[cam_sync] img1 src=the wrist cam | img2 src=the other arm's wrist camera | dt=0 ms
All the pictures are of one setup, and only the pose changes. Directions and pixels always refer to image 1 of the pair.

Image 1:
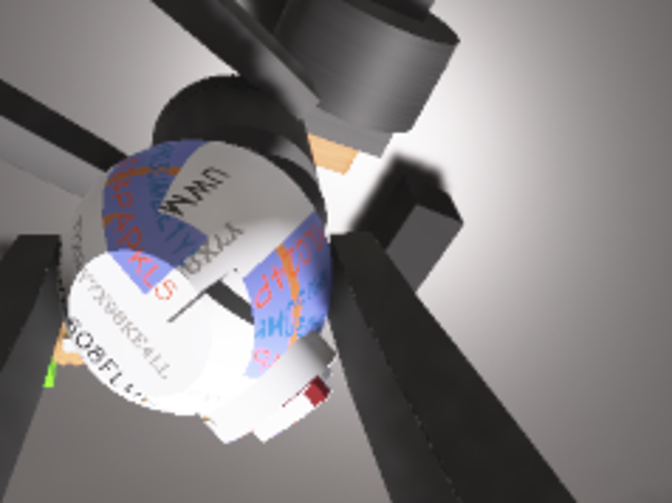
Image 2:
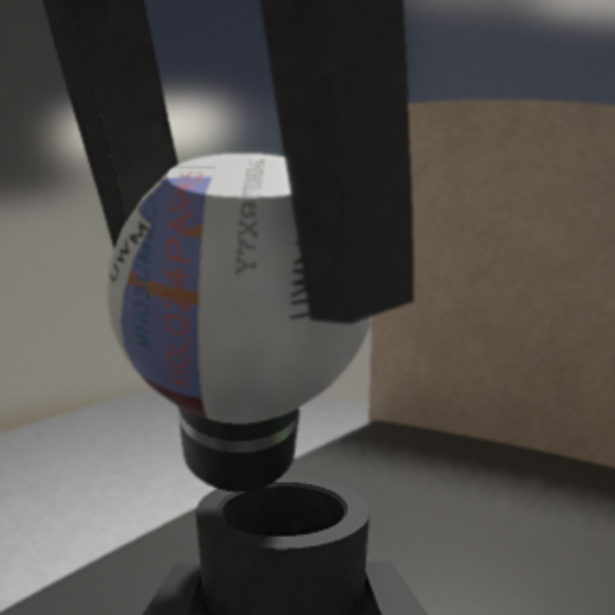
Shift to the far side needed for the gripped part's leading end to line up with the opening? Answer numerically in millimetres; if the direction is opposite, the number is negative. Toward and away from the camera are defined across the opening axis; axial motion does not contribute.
5
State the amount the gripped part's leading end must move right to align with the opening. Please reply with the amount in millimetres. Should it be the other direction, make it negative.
-7
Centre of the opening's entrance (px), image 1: (234, 203)
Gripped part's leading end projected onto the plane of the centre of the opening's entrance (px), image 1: (266, 178)
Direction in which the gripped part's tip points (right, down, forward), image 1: [0.41, -0.26, 0.87]

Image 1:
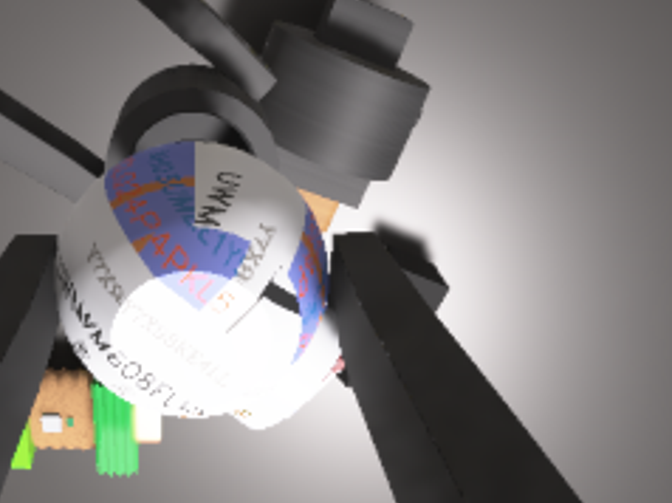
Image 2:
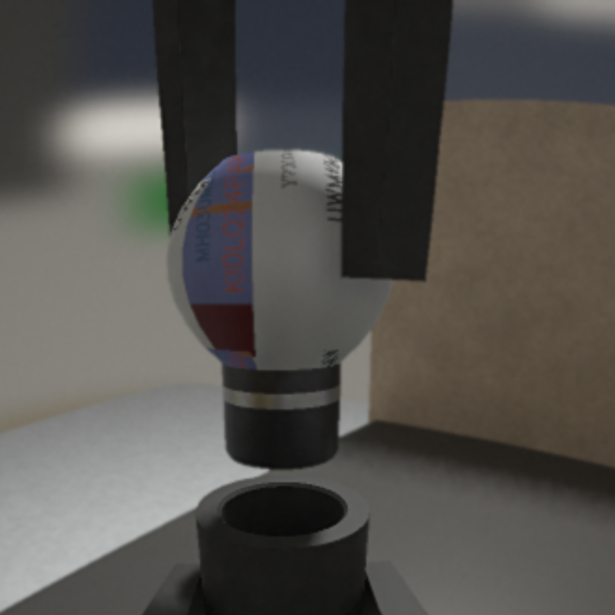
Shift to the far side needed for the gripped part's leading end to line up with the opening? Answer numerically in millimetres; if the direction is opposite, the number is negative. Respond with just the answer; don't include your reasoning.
0
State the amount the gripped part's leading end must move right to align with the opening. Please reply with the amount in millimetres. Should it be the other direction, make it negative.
0
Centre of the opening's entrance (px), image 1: (192, 174)
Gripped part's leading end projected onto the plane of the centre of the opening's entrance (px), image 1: (192, 174)
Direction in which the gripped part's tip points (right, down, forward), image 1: [0.02, -0.35, 0.94]
